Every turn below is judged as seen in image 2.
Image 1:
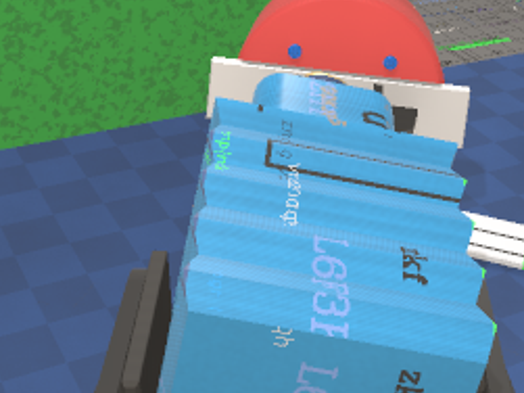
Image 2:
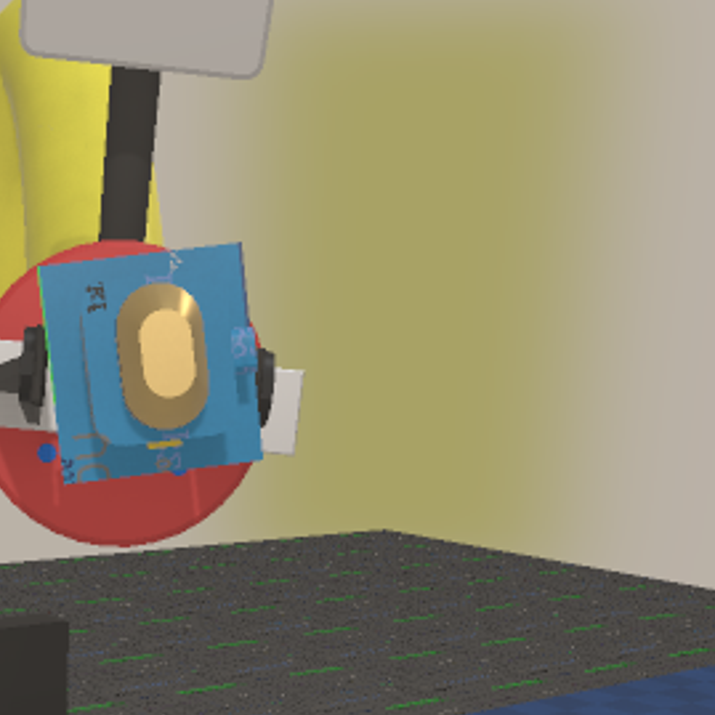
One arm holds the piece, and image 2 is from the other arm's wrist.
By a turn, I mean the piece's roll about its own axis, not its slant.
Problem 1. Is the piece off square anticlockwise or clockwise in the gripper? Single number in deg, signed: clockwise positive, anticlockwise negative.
-12
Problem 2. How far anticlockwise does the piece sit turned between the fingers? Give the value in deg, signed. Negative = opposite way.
12
